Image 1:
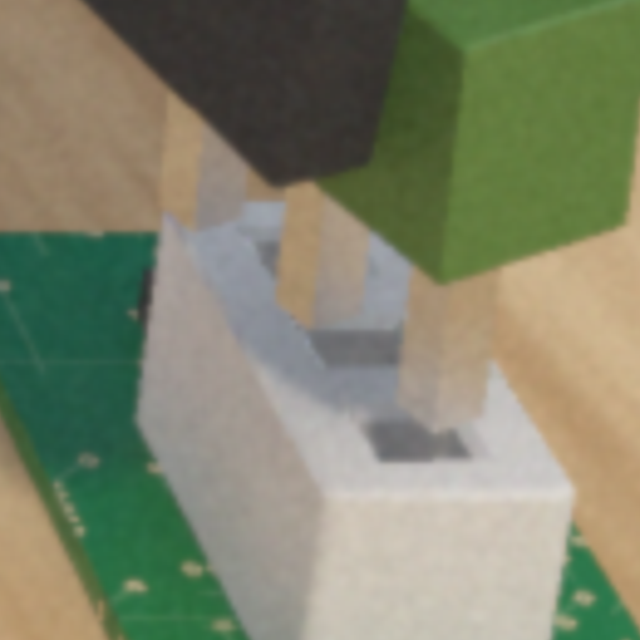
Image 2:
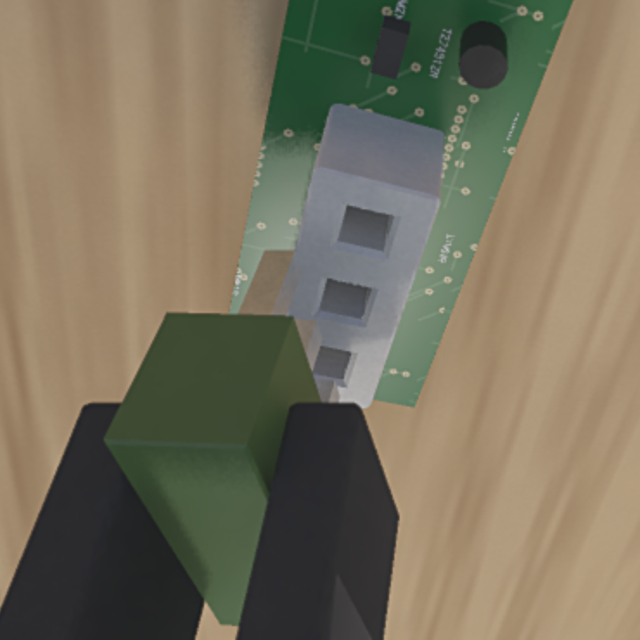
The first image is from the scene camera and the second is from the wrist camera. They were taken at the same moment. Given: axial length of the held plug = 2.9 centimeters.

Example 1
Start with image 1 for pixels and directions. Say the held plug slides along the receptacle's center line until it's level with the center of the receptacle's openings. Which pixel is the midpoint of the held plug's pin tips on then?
x=310, y=359

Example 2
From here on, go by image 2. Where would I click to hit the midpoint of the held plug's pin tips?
x=305, y=329

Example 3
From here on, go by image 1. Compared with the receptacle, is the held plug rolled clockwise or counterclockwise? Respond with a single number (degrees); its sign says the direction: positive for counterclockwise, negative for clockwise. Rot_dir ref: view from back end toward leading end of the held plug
21

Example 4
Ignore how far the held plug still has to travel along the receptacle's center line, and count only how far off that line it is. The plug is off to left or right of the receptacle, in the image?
Left

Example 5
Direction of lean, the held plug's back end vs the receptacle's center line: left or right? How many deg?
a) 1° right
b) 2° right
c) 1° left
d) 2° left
d

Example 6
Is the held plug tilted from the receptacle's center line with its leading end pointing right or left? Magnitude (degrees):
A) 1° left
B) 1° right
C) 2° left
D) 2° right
D

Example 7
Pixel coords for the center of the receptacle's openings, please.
x=363, y=339

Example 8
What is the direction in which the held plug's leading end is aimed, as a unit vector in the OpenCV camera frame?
[-0.03, 0.81, 0.59]

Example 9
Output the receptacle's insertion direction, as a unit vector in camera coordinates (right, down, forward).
[-0.09, 0.87, 0.48]

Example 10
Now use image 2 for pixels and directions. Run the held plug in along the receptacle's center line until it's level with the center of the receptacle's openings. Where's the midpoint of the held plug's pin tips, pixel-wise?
x=309, y=310

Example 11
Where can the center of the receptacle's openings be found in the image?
x=344, y=303

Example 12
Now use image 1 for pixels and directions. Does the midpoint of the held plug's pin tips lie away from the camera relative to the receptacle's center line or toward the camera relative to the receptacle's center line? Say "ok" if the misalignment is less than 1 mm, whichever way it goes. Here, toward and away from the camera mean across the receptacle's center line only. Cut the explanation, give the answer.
toward

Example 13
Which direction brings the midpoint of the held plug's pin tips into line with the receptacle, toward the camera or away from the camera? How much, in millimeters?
3.7 mm away

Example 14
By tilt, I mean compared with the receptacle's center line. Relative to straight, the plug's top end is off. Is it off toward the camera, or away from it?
toward

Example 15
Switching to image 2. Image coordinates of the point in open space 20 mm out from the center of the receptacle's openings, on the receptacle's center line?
x=321, y=426

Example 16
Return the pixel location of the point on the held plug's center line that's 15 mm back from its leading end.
x=271, y=429

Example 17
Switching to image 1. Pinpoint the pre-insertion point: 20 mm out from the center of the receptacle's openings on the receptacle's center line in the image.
x=409, y=29

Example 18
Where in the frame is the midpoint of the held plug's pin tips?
x=318, y=308
